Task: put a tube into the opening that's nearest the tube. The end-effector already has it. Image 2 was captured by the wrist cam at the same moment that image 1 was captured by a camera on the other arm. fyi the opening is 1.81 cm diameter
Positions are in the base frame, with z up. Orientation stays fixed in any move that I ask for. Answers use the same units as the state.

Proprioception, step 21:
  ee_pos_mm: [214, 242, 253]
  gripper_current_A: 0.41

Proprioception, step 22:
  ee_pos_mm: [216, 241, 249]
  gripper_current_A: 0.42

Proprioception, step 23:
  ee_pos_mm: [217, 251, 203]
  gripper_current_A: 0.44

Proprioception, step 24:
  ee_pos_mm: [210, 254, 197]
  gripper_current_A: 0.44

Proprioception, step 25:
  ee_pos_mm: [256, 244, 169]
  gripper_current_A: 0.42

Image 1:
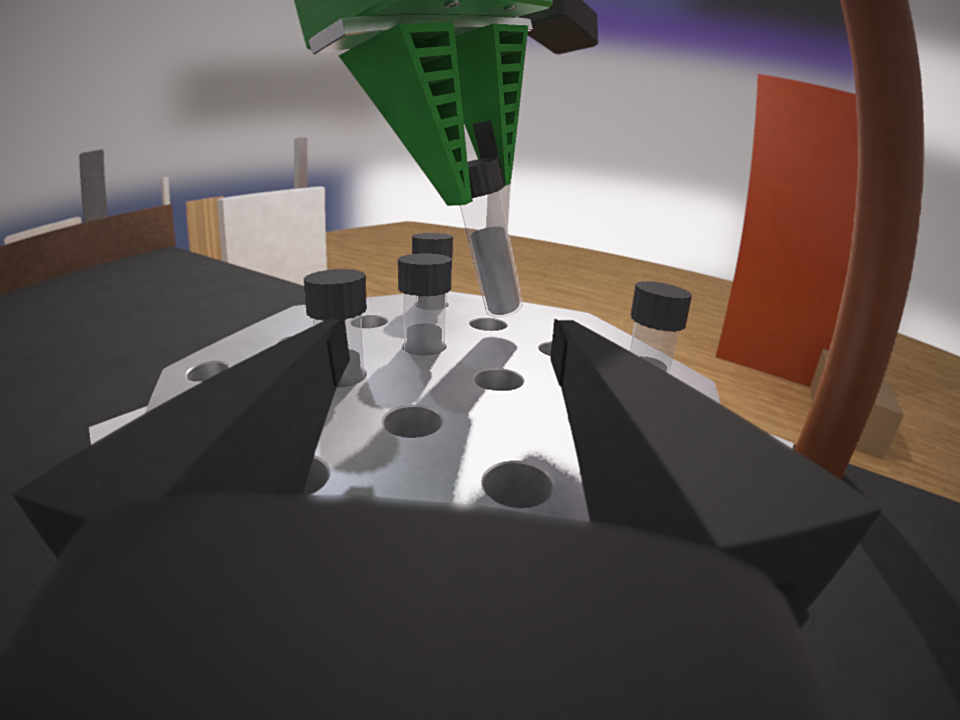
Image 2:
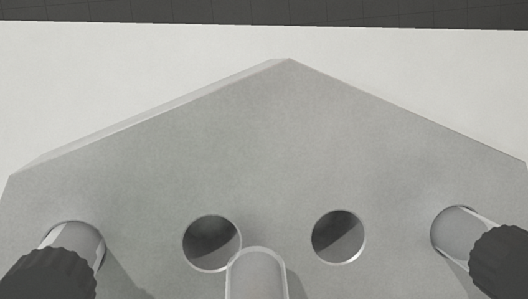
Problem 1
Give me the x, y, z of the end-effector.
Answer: [256, 244, 169]
